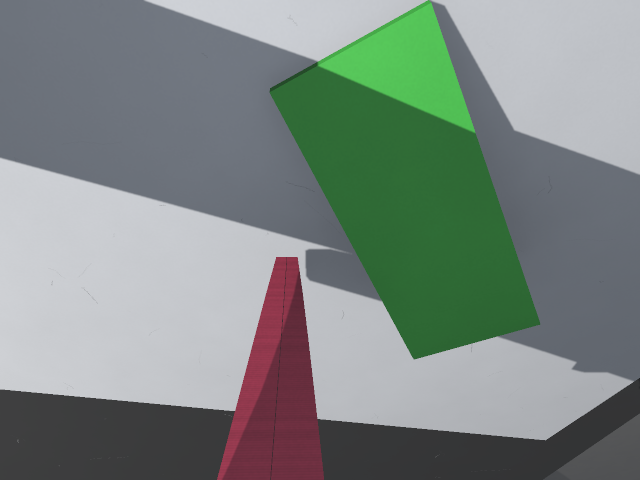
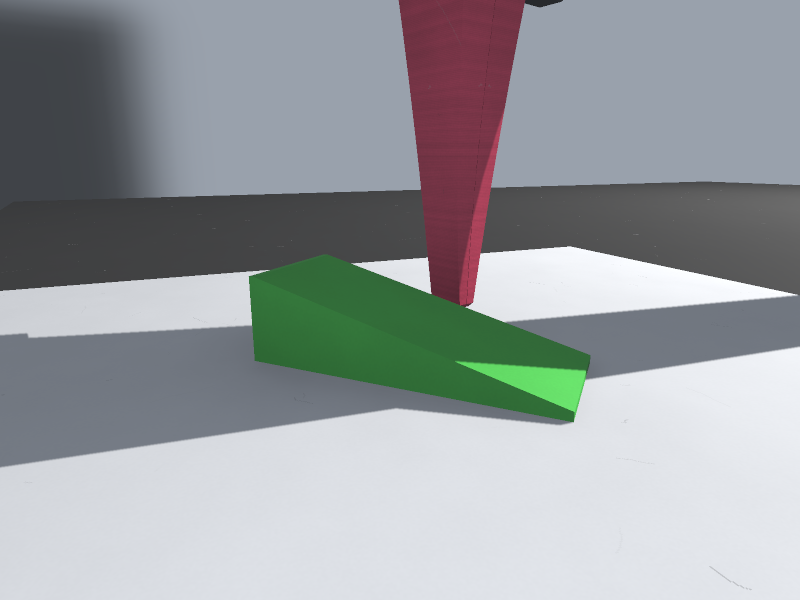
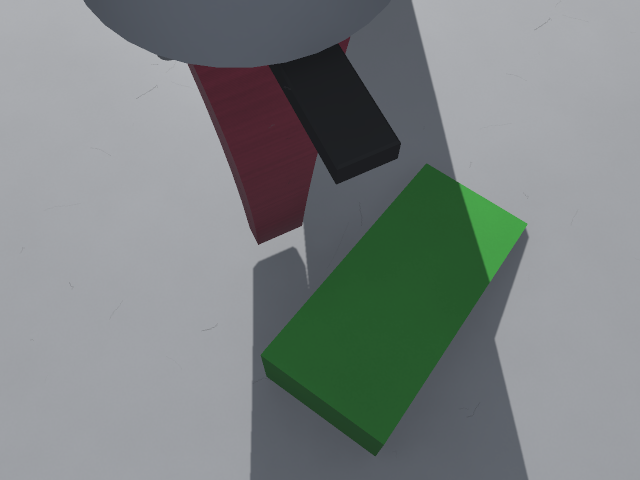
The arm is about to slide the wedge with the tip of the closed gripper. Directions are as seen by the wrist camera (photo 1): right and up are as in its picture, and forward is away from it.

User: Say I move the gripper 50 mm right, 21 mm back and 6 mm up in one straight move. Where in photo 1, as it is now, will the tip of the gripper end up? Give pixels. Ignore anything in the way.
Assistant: (436, 257)

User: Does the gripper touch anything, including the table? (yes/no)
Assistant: yes
